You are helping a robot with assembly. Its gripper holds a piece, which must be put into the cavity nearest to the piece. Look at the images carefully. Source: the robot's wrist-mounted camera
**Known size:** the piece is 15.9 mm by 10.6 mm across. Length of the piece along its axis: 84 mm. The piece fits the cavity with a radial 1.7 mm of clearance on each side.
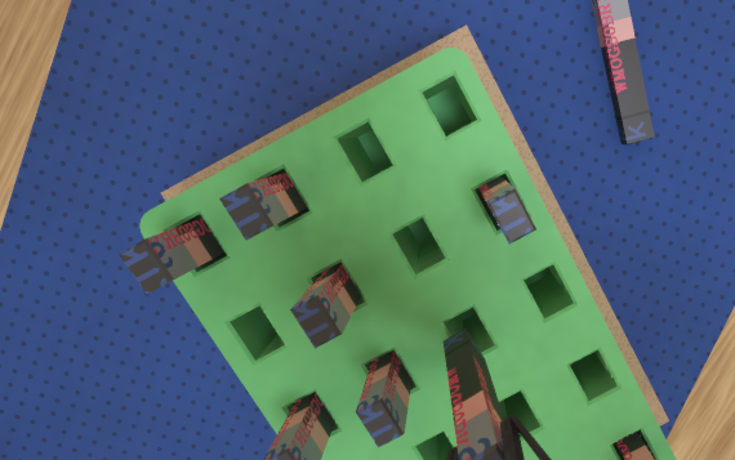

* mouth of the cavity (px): (469, 335)
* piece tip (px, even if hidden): (464, 349)
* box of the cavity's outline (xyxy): [443, 307, 495, 361]
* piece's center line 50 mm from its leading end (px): (478, 411)
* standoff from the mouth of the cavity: 6 mm
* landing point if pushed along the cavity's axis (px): (463, 343)
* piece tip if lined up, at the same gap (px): (470, 341)
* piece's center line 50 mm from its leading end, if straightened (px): (469, 415)
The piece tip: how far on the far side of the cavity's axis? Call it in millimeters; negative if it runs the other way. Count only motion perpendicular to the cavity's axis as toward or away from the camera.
3
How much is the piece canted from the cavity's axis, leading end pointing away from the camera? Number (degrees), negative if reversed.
1
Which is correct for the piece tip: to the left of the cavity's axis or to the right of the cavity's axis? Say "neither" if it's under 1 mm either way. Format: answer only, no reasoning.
left
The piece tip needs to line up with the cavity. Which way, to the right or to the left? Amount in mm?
right, 3 mm
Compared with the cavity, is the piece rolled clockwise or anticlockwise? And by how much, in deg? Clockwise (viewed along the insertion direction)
anticlockwise, 2 degrees
